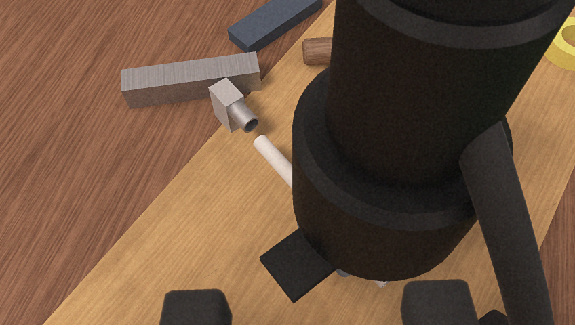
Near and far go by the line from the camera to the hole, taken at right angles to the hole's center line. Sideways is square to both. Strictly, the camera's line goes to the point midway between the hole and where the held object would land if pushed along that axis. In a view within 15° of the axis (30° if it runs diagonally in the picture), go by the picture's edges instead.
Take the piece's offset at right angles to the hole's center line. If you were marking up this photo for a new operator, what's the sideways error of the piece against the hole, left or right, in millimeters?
Left, 3.0 mm
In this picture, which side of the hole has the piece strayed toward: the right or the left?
It has strayed toward the left.
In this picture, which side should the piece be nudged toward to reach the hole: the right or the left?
It should be nudged toward the right.
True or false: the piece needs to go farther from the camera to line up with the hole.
True
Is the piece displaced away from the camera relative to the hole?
No
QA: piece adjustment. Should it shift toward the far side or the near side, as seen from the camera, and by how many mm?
Far side, 2.0 mm
